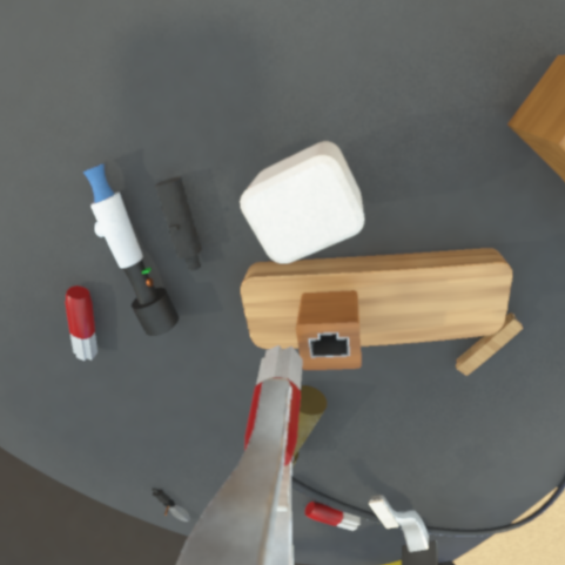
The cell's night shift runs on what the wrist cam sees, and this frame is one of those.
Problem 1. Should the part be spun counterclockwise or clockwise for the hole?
Clockwise
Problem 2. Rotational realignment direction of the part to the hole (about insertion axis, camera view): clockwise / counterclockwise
clockwise
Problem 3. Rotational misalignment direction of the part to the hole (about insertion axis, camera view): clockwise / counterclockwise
counterclockwise
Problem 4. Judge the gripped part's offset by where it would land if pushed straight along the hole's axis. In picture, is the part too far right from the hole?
No
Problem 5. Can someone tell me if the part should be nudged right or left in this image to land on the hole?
It should be nudged right.
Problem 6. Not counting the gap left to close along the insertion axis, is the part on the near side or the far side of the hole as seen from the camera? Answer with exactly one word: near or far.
far
